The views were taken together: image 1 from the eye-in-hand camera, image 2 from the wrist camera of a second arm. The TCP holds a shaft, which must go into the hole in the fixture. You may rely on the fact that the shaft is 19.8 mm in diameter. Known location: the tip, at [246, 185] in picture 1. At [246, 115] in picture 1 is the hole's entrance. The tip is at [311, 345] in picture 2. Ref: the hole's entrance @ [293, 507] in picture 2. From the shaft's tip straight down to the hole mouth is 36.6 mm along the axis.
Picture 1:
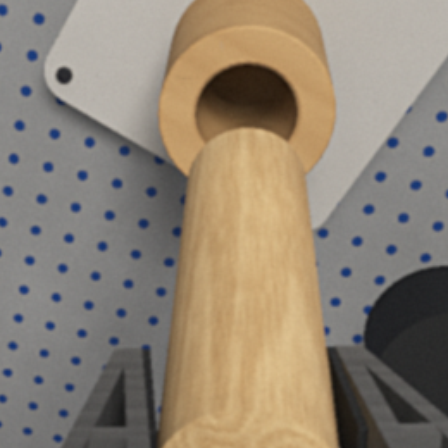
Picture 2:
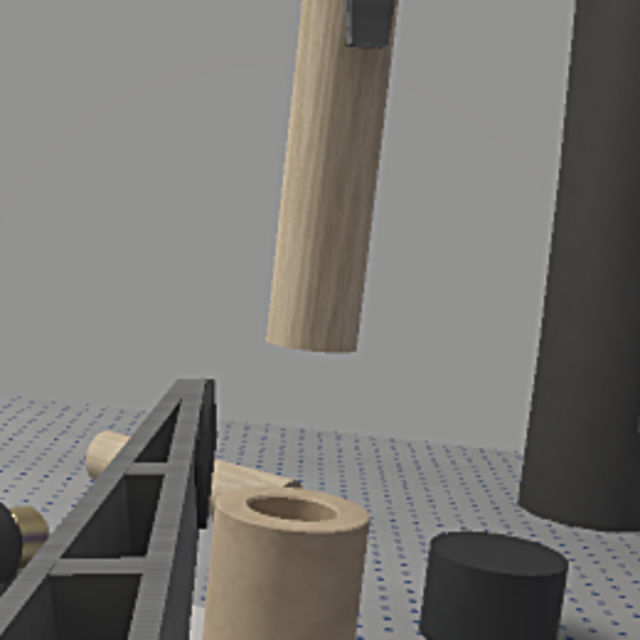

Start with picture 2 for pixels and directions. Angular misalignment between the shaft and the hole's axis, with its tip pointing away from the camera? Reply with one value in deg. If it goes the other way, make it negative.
0
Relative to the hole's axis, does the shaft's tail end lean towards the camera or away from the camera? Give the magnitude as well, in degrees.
0°
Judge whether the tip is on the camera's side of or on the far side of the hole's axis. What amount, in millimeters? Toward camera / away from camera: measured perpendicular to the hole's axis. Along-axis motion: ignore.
0.0 mm
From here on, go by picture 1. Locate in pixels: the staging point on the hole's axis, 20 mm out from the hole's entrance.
[246, 151]
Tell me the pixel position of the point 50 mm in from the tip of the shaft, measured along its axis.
[246, 326]
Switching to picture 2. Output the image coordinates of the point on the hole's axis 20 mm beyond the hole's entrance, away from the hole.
[303, 419]
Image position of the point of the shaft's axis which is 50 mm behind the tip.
[338, 110]
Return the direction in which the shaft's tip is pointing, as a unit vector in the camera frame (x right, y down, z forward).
[-0.11, 0.98, 0.18]
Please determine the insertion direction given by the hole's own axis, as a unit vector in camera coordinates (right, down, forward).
[-0.11, 0.98, 0.18]
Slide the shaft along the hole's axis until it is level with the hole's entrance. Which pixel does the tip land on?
[293, 507]
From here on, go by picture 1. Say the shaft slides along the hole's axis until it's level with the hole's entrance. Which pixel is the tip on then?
[246, 115]
